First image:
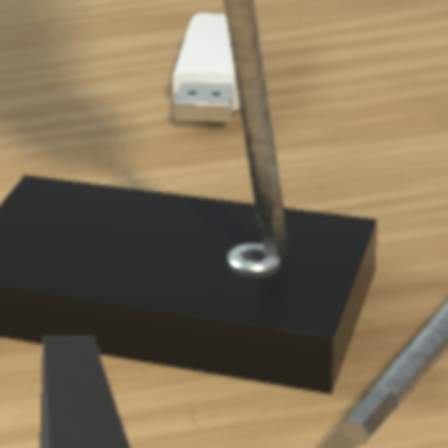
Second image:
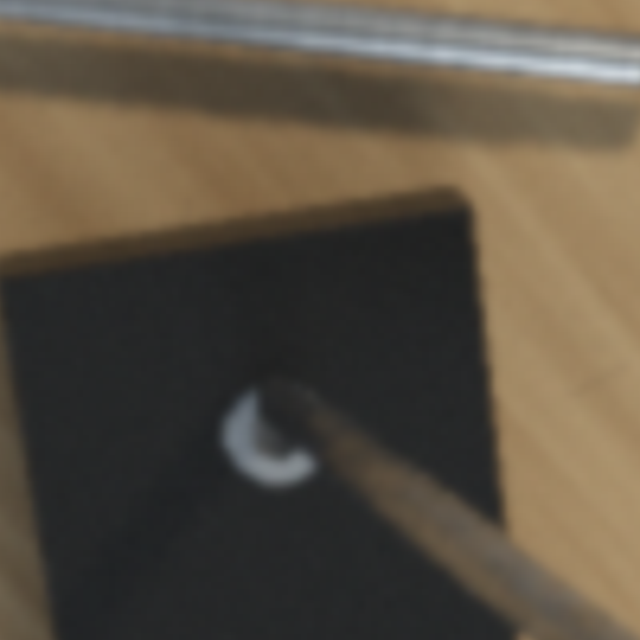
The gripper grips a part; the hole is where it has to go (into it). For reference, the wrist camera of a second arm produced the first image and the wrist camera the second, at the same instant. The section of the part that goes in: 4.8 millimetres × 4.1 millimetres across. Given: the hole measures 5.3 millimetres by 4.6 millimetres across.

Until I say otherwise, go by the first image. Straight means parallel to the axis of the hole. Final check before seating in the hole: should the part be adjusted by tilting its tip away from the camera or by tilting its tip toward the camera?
It should be adjusted by tilting its tip 13° toward the camera.
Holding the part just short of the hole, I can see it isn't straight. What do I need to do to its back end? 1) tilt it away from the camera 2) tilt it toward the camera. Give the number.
1
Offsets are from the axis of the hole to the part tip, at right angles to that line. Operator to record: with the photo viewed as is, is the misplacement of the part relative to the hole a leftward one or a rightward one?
Rightward
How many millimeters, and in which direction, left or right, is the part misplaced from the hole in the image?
3.7 mm, right
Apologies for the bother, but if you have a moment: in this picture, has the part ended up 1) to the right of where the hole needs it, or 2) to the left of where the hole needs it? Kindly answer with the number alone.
1
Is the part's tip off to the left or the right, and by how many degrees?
The right, 7°
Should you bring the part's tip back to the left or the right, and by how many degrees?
The left, 7°
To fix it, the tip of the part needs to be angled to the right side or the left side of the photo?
It needs to be angled to the left side.
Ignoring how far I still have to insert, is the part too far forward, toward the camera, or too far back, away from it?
It's too far forward.
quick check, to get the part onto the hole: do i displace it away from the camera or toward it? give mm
away from the camera, 0.9 mm
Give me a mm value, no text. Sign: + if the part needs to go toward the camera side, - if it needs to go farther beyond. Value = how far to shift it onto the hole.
-0.9
